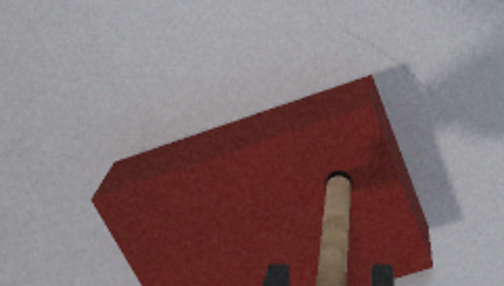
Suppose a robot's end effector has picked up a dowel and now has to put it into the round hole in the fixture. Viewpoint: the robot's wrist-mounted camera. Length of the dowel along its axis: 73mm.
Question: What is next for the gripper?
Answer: It's lined up and straight, so guide it straight in.
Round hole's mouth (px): (338, 184)
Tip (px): (338, 186)
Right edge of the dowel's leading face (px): (350, 187)
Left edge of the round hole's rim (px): (325, 183)
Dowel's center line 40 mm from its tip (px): (331, 278)
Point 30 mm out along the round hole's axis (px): (334, 249)
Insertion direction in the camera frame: [0.00, -0.49, 0.87]
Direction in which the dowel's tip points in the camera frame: [0.00, -0.49, 0.87]
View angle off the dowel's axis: 27 degrees
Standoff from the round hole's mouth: 1.5 mm
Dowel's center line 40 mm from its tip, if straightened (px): (332, 279)
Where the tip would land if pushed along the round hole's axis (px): (339, 183)
